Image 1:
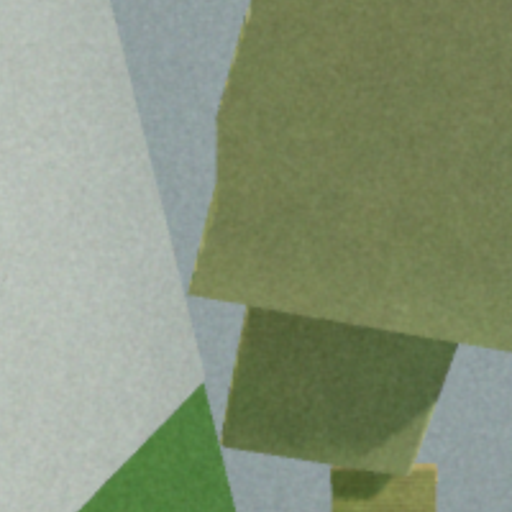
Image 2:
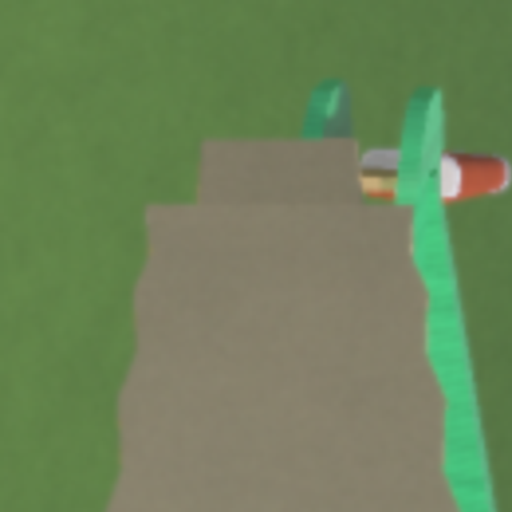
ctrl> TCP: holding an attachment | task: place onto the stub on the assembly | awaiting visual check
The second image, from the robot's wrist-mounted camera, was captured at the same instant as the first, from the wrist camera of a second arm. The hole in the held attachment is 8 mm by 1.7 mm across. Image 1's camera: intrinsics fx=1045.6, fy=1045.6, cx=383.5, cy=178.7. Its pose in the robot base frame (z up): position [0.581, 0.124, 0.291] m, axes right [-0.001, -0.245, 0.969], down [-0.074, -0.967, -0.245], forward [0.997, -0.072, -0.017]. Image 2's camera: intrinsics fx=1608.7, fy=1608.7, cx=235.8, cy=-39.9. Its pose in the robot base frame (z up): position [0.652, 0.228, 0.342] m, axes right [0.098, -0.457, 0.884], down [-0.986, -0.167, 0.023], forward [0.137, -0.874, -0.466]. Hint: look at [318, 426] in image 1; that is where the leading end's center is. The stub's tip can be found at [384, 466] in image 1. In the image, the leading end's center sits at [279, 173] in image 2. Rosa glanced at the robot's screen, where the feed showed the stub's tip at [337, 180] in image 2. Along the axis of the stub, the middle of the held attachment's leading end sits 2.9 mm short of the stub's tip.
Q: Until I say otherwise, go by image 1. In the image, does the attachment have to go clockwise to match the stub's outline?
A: Yes.

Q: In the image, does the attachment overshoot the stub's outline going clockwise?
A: No.

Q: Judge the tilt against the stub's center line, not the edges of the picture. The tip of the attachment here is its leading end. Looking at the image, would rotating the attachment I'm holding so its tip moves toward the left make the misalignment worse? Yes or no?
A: Yes

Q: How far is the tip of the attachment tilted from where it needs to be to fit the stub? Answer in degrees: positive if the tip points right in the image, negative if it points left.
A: -12.1°

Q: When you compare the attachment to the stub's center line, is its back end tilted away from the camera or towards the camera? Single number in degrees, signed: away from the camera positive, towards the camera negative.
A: -28.1

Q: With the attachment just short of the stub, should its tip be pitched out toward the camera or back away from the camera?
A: Out toward the camera

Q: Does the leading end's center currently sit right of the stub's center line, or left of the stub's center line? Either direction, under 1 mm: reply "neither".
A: left

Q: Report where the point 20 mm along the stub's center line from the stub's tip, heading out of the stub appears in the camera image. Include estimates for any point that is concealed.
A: [384, 185]

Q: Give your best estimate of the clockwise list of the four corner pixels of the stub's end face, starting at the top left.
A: [331, 463], [436, 463], [437, 470], [330, 470]

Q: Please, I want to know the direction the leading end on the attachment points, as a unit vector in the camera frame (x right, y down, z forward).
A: [-0.22, 0.81, 0.55]

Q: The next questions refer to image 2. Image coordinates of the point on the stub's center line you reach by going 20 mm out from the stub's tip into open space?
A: [293, 184]

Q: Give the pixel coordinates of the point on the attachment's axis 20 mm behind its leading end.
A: [280, 303]

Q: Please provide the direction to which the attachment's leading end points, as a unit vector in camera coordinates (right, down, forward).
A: [0.02, -0.36, 0.93]

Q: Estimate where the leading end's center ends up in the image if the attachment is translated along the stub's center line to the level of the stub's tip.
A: [286, 173]

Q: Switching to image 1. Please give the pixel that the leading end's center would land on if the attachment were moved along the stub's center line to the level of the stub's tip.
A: [318, 465]

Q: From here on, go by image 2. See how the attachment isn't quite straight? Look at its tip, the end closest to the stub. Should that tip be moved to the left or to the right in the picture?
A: Right

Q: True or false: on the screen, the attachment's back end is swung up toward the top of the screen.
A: False

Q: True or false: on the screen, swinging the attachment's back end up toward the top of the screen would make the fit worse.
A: False
